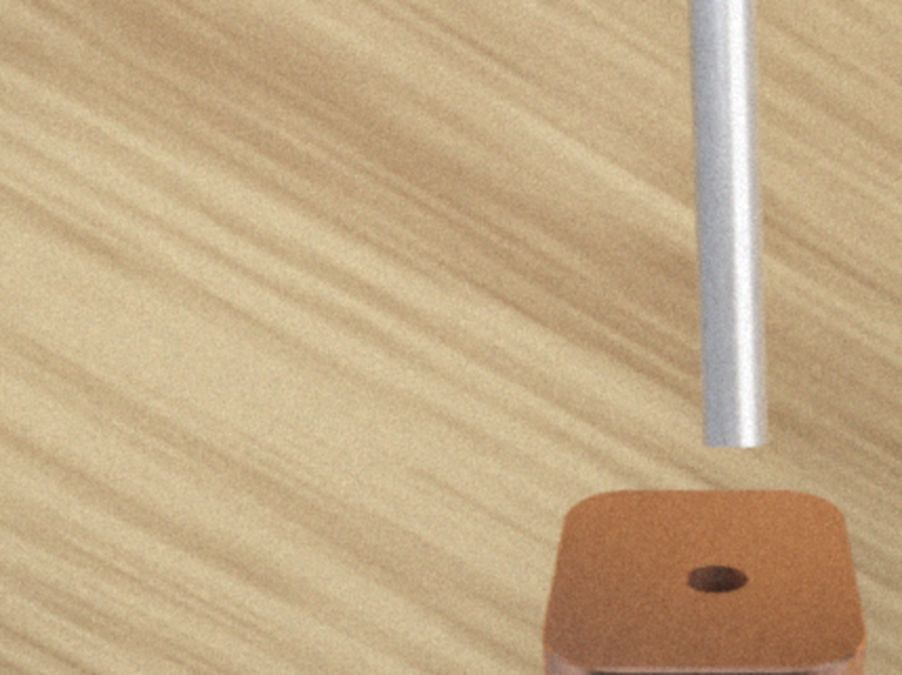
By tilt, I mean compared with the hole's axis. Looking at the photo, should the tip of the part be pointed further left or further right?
It should be pointed further left.

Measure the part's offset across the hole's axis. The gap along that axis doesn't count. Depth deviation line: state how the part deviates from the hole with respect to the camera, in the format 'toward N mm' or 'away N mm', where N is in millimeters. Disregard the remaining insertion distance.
toward 3.7 mm

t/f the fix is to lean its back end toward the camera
true

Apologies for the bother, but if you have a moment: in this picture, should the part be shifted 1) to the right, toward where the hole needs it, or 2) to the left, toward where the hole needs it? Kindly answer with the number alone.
2

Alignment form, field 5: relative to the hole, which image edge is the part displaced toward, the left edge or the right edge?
Right edge

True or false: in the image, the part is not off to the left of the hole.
True
